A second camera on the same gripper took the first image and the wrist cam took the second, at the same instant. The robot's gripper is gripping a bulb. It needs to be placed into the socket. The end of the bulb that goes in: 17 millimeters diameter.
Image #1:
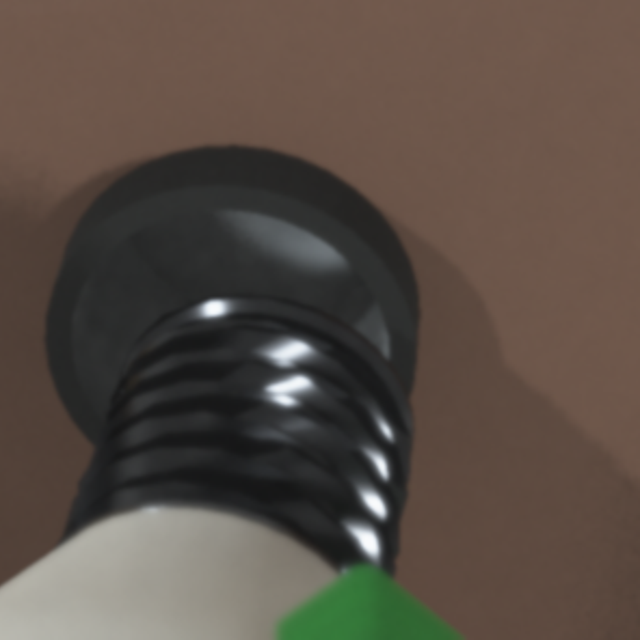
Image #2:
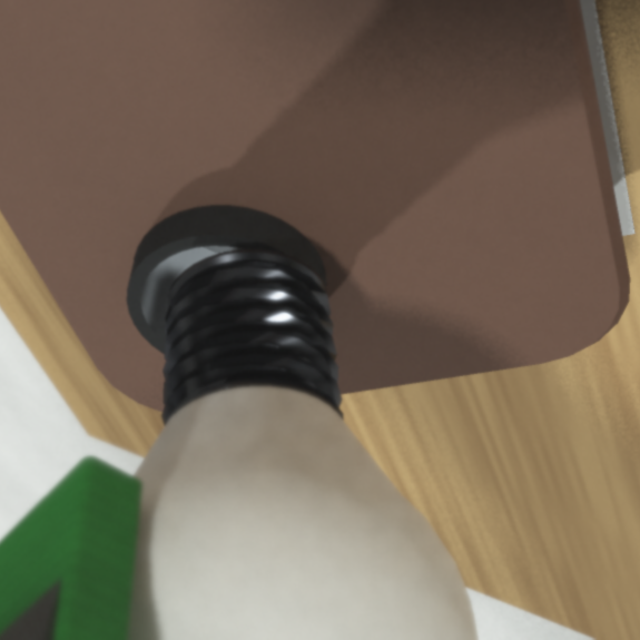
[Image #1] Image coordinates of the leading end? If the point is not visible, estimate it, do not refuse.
(267, 408)

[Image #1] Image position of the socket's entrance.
(229, 350)

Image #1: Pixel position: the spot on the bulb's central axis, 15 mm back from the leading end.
(213, 611)

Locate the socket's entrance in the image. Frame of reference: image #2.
(225, 308)

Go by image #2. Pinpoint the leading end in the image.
(247, 300)

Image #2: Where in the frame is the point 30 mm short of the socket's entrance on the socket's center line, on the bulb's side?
(188, 562)

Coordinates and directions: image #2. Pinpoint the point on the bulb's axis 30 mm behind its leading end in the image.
(259, 573)

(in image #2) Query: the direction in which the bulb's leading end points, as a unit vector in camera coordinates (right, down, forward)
[-0.05, -0.71, 0.70]

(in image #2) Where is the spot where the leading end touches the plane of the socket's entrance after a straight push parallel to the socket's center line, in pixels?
(248, 291)

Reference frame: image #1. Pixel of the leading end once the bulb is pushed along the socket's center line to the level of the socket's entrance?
(269, 395)

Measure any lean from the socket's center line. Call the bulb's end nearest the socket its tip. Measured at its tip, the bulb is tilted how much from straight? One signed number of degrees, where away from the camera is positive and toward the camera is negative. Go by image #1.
-7°

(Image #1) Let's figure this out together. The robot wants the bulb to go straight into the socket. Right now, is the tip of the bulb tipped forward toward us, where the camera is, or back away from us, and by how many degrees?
Forward toward us, 7 degrees.

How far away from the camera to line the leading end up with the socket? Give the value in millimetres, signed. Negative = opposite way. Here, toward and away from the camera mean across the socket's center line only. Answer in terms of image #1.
-2.4

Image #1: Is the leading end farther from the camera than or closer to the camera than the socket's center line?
farther

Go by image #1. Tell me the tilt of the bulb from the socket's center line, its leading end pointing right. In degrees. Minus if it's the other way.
4
